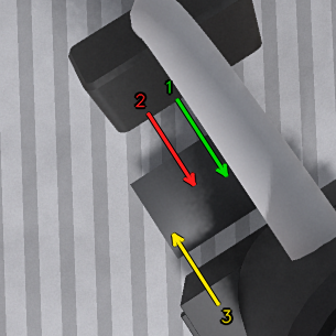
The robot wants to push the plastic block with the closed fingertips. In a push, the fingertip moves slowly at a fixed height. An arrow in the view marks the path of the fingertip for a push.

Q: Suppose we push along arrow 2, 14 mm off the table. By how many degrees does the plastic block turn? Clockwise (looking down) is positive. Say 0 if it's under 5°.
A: 0
